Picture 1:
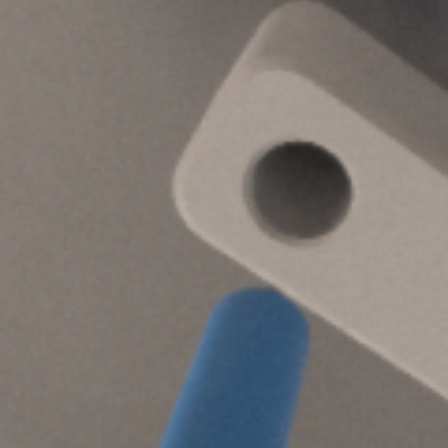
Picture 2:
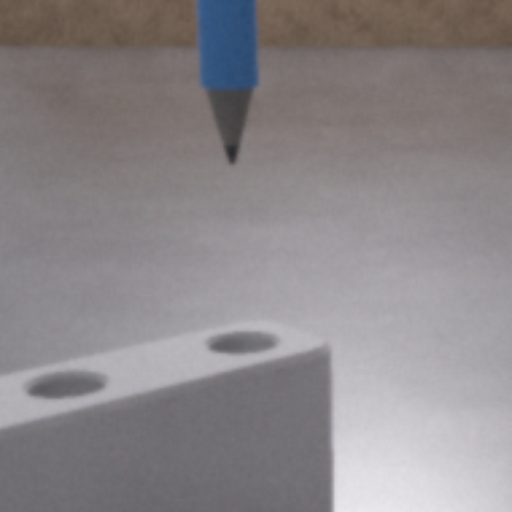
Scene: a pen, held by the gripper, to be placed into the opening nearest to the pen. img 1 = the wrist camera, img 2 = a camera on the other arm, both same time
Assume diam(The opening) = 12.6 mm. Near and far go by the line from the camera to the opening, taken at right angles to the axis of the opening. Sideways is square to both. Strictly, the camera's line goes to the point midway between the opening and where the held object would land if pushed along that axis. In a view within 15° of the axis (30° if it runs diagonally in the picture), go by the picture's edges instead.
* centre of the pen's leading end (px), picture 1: (273, 289)
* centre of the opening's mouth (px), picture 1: (301, 192)
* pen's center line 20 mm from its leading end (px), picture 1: (252, 357)
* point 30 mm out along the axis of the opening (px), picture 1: (277, 270)
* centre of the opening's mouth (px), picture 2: (242, 342)
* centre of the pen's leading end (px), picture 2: (232, 163)
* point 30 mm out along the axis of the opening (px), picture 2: (237, 186)
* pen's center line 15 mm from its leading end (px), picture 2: (229, 81)
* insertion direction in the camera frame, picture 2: [-0.02, 0.97, 0.24]
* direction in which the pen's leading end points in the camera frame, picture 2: [-0.02, 0.97, 0.24]
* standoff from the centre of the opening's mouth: 34.2 mm
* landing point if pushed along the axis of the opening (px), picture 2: (238, 342)
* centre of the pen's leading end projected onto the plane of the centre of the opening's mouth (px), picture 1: (301, 199)
